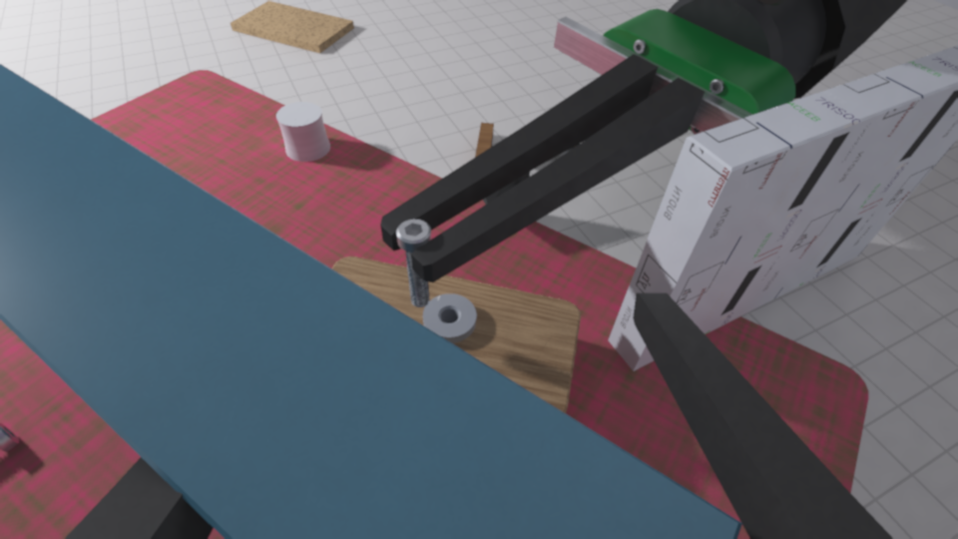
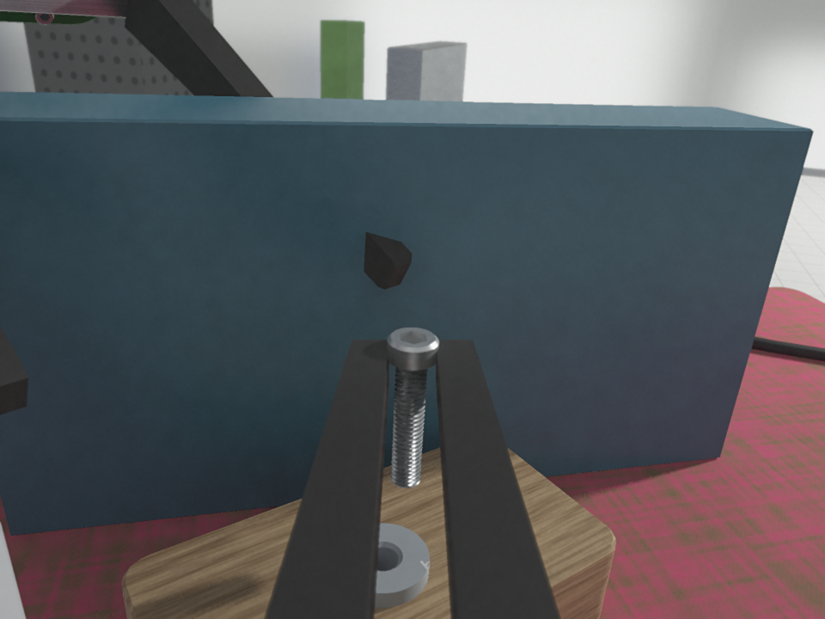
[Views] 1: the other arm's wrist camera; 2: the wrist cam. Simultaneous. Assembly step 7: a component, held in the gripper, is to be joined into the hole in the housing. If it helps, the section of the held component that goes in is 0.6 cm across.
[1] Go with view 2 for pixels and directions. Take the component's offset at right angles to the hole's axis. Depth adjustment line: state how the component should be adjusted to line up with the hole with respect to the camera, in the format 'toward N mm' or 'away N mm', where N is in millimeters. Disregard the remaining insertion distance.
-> toward 8.7 mm
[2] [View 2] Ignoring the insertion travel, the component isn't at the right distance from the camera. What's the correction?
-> Bring it closer to the camera.
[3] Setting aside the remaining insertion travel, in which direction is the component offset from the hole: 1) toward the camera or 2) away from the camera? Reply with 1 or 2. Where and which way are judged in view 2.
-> 2
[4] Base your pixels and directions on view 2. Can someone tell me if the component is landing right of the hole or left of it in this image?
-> It's landing right of it.
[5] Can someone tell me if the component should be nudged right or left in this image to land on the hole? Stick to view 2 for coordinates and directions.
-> It should be nudged left.
